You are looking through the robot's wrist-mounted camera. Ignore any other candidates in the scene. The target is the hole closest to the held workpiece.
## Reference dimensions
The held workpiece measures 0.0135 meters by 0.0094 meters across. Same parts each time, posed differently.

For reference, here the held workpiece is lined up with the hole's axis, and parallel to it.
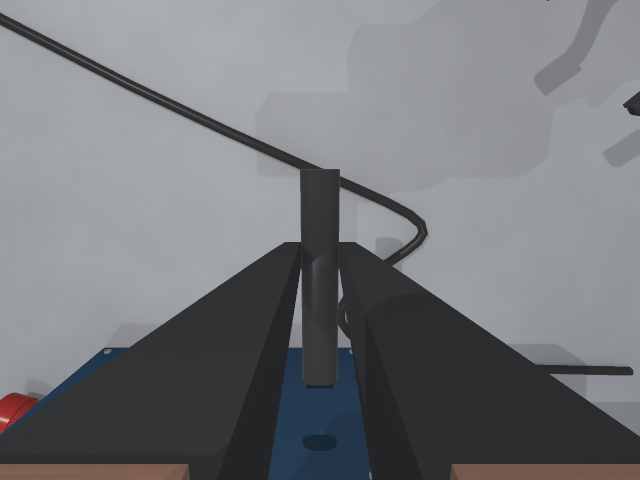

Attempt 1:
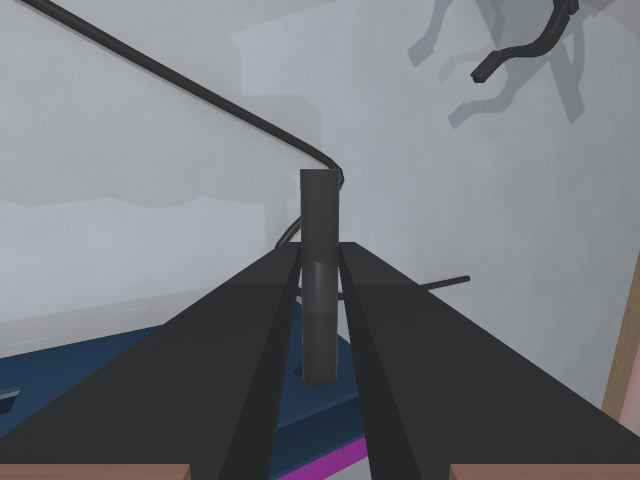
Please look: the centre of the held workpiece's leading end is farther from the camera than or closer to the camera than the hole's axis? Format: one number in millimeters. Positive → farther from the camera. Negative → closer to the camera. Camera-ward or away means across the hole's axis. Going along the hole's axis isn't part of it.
-6.9
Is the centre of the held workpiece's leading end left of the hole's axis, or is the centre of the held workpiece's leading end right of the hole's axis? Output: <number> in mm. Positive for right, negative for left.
4.0
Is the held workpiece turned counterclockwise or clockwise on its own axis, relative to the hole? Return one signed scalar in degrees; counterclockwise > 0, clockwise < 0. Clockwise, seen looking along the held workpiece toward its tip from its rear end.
-15
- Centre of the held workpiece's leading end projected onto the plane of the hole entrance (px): [319, 378]
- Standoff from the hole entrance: 0.1 mm

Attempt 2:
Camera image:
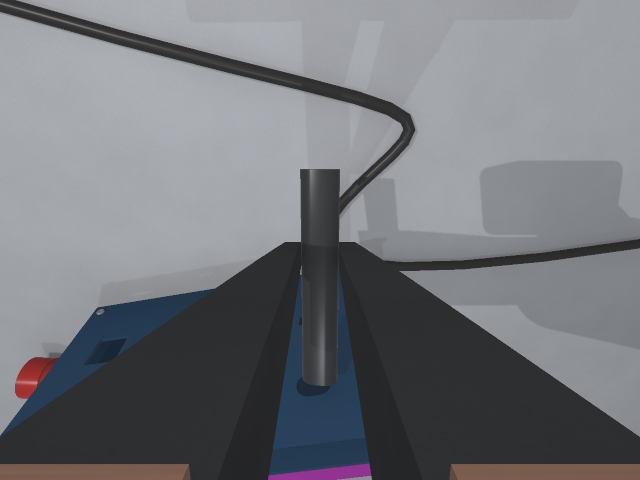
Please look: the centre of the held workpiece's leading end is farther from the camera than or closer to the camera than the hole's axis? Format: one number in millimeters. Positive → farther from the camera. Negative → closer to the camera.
-1.8
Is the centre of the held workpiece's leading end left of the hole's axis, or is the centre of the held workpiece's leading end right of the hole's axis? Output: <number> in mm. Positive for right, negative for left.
3.0
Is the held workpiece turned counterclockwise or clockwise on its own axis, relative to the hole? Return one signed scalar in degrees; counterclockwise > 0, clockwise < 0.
-8
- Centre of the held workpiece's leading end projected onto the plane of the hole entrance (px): [322, 385]
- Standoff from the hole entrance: 4.8 mm
